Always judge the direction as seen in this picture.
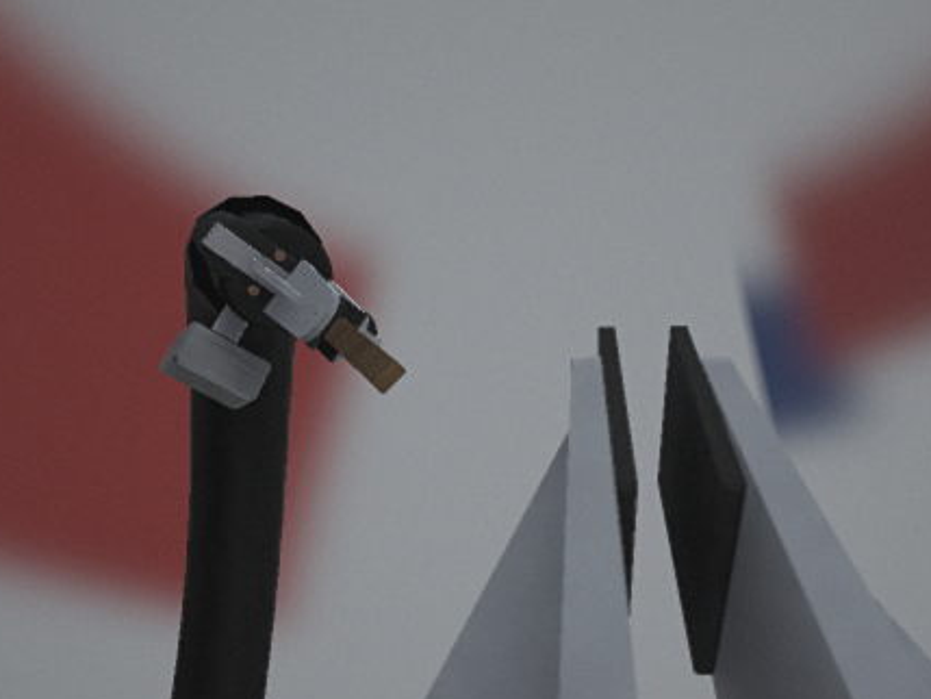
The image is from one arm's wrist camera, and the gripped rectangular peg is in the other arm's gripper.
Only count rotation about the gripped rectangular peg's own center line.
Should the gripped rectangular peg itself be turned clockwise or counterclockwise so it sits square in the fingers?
counterclockwise
